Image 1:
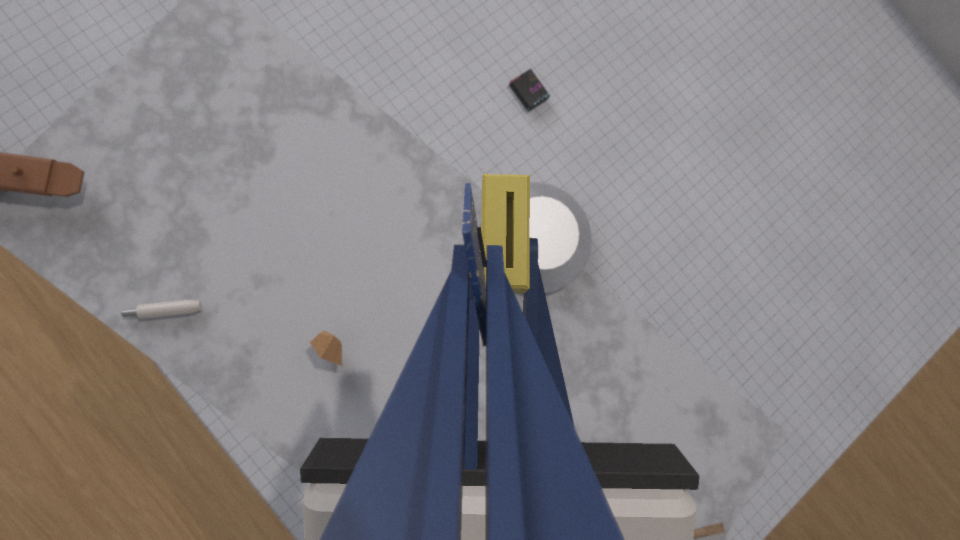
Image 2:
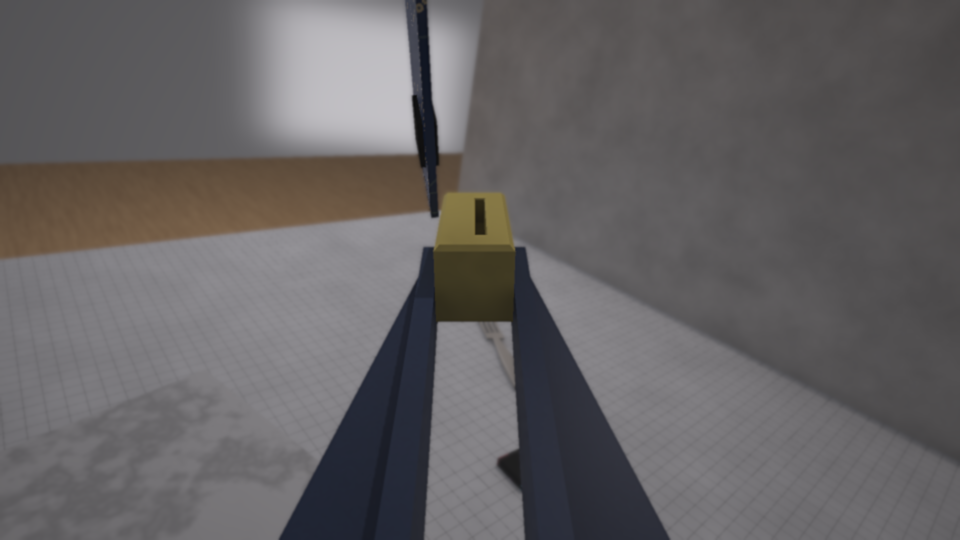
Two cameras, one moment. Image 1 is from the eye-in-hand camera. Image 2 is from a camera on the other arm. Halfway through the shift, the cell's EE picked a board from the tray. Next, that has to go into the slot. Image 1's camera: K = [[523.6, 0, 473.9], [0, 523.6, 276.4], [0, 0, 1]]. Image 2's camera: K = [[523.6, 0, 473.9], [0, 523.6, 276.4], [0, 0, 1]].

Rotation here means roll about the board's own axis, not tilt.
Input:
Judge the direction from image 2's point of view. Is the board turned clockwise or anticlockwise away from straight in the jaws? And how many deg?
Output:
anticlockwise, 10 degrees

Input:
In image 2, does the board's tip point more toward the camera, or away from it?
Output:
away
